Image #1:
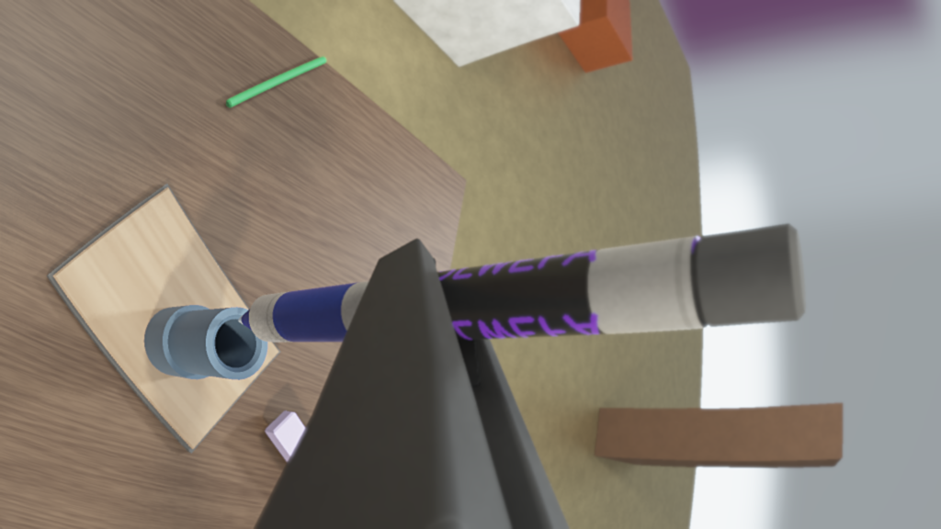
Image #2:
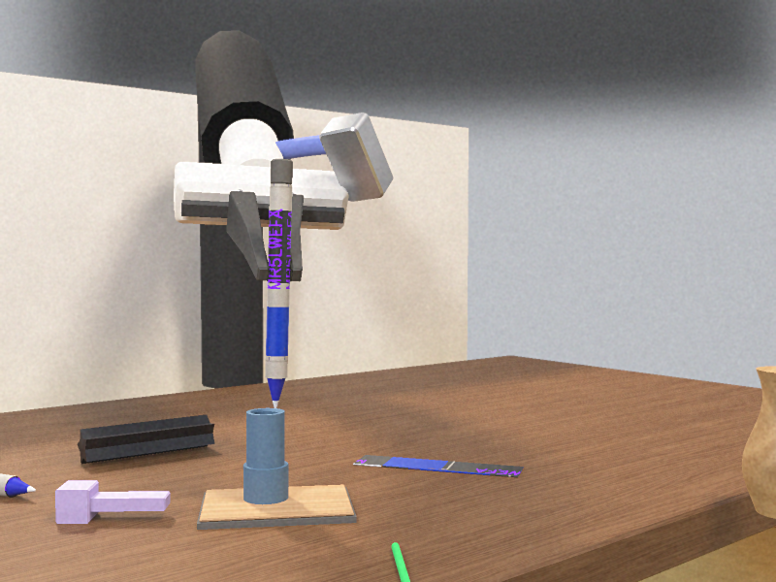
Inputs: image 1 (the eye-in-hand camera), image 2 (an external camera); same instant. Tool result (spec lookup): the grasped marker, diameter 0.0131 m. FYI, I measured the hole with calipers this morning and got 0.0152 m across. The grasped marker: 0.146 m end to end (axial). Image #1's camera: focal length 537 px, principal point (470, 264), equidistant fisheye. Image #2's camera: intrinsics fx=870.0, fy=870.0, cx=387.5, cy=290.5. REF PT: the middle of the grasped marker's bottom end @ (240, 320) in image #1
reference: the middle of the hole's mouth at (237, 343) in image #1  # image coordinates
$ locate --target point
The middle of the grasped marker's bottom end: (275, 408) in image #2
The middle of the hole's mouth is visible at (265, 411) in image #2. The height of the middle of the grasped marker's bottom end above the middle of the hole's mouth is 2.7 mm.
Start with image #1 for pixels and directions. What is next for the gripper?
Swing the grasped marker's back end 2 degrees further from the camera, pivoting on its leading end. Move the grasped marker 7.2 mm toward the bottom of the picture. Then guide it straight in.
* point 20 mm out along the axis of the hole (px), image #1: (272, 344)
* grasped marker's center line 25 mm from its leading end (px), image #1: (282, 317)
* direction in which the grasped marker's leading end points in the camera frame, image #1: [-0.78, 0.11, 0.61]
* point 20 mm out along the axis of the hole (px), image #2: (265, 378)
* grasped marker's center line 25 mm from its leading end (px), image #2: (276, 365)
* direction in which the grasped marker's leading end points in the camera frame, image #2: [-0.03, 1.00, 0.02]
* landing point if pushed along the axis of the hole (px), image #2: (275, 412)
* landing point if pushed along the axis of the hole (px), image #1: (235, 320)
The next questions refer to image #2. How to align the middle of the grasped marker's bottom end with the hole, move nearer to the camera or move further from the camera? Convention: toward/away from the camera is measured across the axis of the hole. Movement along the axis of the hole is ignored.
further
